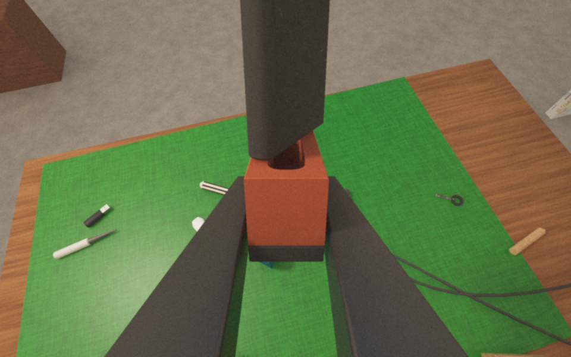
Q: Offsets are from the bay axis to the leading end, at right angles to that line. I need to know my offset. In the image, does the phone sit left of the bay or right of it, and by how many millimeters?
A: Right of it, 2.7 mm
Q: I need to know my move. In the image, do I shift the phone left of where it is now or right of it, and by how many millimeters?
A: Left of it, 2.7 mm
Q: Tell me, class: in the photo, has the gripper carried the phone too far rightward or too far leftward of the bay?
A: It has carried it too far rightward.
